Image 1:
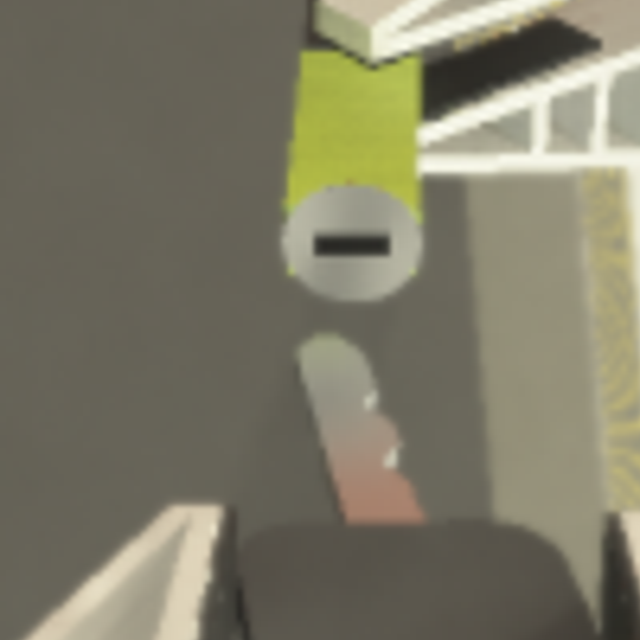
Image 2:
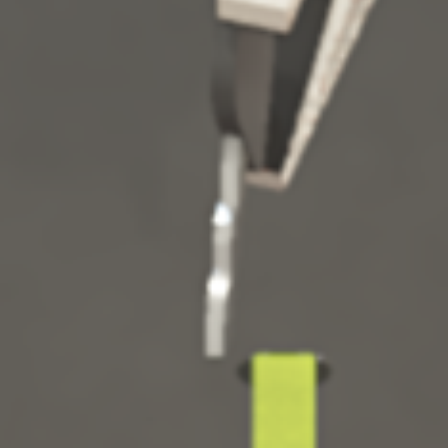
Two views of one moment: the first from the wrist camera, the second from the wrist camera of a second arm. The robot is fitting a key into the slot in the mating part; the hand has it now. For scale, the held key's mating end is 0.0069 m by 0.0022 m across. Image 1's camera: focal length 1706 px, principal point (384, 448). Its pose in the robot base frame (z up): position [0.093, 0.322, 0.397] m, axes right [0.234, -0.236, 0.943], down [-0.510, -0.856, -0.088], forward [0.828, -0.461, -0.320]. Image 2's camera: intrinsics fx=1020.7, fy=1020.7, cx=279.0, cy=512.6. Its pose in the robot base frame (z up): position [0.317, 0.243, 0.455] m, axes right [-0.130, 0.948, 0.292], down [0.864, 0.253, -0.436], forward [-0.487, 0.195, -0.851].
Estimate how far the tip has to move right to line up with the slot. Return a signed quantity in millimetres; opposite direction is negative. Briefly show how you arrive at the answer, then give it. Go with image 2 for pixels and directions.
Tip at (215, 358), slot at (283, 372)
Gap along the axis ≈ 3.2 mm
Pushed straight in, it lands at (215, 379)
Its miss has a component of 68.0 px left
Scale that way ≈ 7.3 px/mm
Offset = 68.0 / 7.3 = 9.3 mm
So: 9.3

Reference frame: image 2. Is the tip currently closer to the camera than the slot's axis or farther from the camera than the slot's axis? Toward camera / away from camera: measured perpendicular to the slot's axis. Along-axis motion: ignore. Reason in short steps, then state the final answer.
Image 2: tip at (215, 358), slot at (283, 372)
Image 1: tip at (325, 345), slot at (352, 244)
Let g be the gap along the axis, d the offset away from image 2's camera, and s the offset to the right in image 2
s ≈ -9.3 mm
In image 2 it looks 2.0 mm out along the axis: 0.91 g - 0.41 d - 0.01 s = 2.0
In image 1 it looks -2.1 mm across the axis (right is positive): -1.0 d - 0.06 s = -2.1
Solving: g = 3.3 mm, d = 2.7 mm
So: Farther

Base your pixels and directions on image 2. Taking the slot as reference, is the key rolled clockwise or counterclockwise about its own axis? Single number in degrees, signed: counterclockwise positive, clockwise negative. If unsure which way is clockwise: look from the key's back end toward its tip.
-7

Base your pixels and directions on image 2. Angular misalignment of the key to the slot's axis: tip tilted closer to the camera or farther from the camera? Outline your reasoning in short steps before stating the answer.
Tip at (215, 358)
30 mm back along its center line: (236, 149)
If it were straight, that would be at (219, 171)
The difference has a component of 26.7 px closer to the camera
At about 4.25 px/mm, that's 26.7 / 4.25 = 6.3 mm
Its back end leans asin(6.3 / 30) = 12° that way, so its tip points farther from the camera
So: Farther

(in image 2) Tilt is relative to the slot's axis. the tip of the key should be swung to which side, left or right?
right

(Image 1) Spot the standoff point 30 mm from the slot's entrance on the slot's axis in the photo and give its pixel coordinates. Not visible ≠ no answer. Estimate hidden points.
(342, 450)

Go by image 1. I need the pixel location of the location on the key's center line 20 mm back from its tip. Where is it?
(364, 464)

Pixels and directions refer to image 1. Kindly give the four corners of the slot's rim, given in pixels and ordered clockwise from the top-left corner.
(313, 232), (390, 233), (390, 255), (314, 254)

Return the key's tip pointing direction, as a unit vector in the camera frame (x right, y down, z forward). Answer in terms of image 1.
[-0.20, -0.56, 0.81]

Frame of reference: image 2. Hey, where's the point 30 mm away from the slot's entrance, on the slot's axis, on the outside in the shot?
(283, 181)

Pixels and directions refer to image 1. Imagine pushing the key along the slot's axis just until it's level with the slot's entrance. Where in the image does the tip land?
(326, 325)
